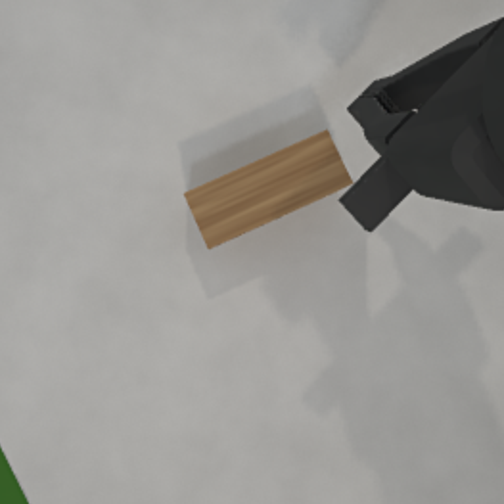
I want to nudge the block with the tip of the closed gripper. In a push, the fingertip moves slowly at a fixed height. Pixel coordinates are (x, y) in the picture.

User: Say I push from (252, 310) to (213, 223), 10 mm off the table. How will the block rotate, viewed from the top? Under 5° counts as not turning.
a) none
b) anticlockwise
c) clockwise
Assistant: c

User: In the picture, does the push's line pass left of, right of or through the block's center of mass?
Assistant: Left of it
